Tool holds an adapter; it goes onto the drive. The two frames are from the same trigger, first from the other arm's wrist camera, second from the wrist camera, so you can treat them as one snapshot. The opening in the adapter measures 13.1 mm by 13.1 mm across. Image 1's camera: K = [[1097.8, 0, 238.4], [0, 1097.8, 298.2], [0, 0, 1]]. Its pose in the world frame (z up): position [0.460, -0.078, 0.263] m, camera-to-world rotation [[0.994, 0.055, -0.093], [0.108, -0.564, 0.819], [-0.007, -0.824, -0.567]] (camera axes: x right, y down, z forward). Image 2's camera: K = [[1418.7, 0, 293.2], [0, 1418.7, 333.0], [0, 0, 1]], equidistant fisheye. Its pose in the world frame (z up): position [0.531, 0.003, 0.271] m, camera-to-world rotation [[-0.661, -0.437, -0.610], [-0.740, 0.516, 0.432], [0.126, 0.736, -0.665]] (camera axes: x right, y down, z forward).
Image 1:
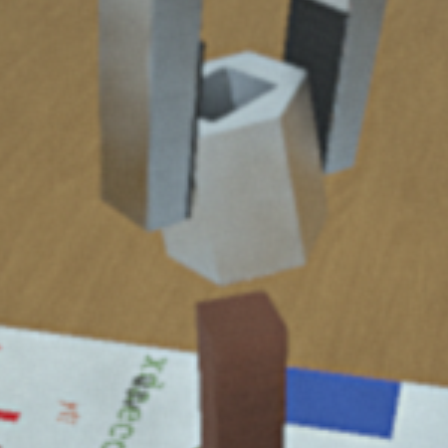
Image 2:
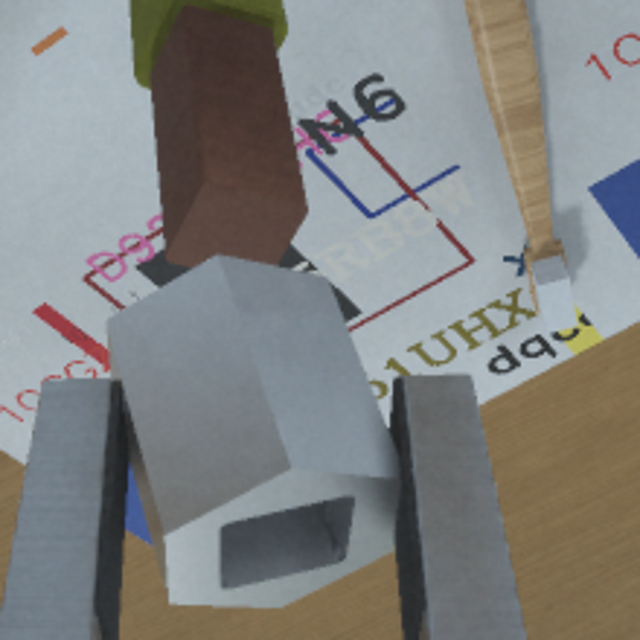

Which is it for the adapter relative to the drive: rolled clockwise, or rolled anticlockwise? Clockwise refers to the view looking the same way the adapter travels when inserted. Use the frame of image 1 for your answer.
anticlockwise

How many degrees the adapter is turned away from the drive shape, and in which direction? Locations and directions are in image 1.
23.0° counterclockwise

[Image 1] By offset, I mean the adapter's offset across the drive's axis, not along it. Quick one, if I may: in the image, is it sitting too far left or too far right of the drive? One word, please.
right

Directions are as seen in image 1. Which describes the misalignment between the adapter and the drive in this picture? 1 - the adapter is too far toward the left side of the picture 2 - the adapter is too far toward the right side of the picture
2

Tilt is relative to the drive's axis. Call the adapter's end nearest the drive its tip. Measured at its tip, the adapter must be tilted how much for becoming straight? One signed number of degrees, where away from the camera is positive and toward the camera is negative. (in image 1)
-2.9°

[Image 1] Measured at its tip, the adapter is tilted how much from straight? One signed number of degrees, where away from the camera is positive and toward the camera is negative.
+2.9°

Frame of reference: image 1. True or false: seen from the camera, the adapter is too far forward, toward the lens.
False

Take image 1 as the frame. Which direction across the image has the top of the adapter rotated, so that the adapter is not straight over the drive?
Left

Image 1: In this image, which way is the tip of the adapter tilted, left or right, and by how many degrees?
Right, 9.8 degrees
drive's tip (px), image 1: [241, 316]
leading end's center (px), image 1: [249, 236]
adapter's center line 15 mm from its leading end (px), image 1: [232, 157]
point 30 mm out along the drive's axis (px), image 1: [239, 154]
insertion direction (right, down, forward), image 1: [0.01, 0.82, 0.57]
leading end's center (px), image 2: [216, 336]
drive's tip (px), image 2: [236, 234]
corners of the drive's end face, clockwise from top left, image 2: [205, 180], [311, 207], [265, 284], [162, 261]
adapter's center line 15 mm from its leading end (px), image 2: [254, 451]
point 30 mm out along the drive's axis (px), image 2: [266, 447]
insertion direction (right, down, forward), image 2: [-0.13, -0.74, 0.66]
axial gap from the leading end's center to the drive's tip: 13.4 mm
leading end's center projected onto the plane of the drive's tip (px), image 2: [206, 248]
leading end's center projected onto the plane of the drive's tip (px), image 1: [249, 304]
